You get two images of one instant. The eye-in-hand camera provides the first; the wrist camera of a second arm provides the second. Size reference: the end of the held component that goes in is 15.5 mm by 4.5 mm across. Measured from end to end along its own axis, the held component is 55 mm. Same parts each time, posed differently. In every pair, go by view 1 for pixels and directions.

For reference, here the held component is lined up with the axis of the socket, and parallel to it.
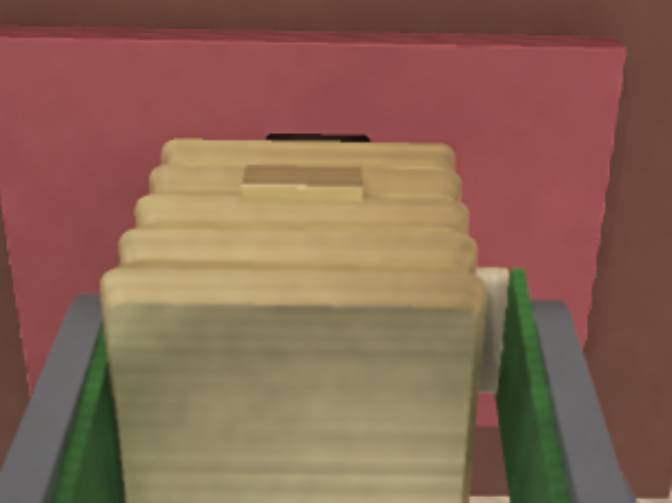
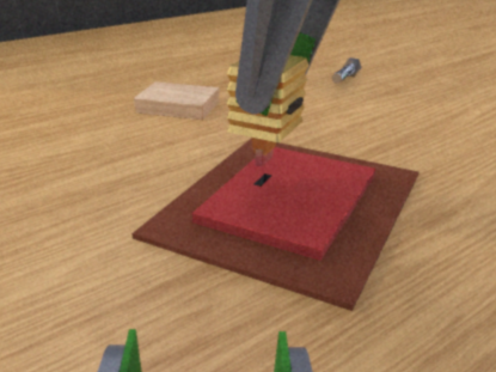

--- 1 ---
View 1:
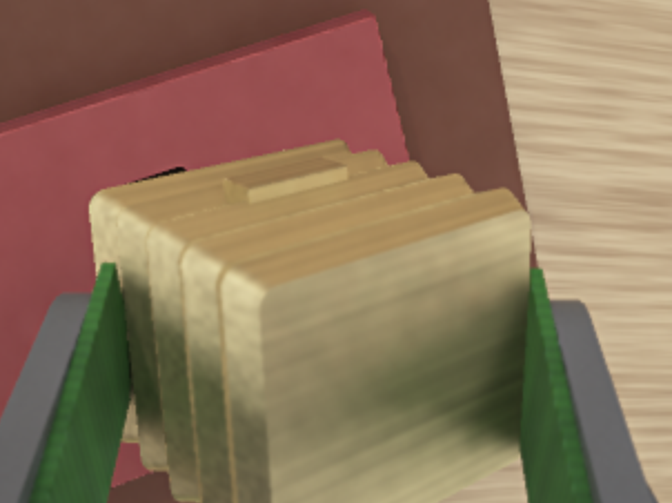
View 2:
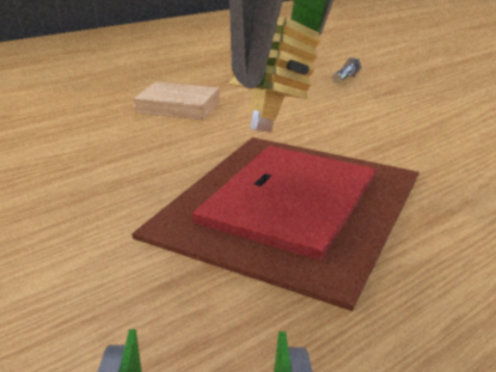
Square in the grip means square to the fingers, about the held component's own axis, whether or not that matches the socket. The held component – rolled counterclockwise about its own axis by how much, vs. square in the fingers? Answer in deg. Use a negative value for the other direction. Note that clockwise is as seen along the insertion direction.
4

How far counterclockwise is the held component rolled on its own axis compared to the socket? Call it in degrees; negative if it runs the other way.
-15

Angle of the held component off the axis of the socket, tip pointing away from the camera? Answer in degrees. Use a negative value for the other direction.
4
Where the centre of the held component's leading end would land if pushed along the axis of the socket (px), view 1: [149, 170]
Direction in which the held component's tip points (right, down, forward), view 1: [-0.60, -0.18, 0.78]

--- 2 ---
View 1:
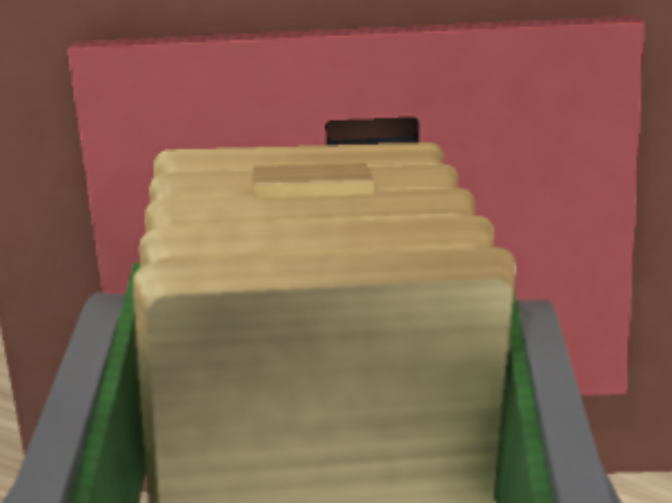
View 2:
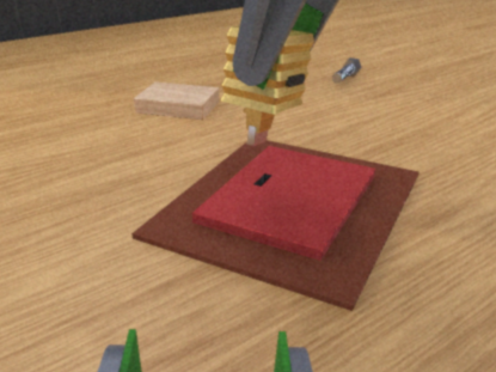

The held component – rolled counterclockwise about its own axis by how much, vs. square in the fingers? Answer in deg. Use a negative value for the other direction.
0

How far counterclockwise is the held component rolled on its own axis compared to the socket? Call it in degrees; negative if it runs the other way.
-4

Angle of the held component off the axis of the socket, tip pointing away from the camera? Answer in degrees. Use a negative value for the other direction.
-2
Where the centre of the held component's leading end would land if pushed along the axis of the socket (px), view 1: [300, 141]
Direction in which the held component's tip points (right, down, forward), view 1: [-0.14, -0.34, 0.93]

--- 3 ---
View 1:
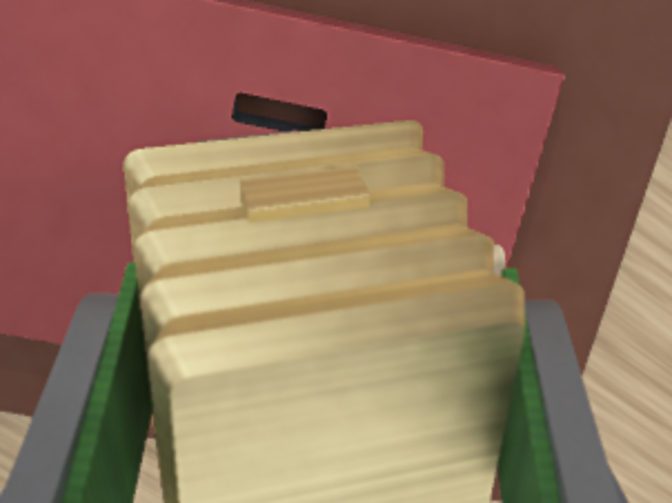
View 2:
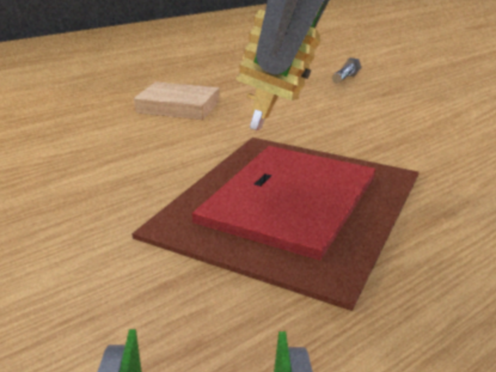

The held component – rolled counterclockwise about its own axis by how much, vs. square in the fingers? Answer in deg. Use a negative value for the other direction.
-2

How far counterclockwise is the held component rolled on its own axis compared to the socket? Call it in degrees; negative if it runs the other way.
11

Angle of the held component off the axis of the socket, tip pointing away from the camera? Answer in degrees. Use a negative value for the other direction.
-9
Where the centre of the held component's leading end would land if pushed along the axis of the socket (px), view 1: [270, 86]
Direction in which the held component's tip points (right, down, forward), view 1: [-0.27, -0.55, 0.79]
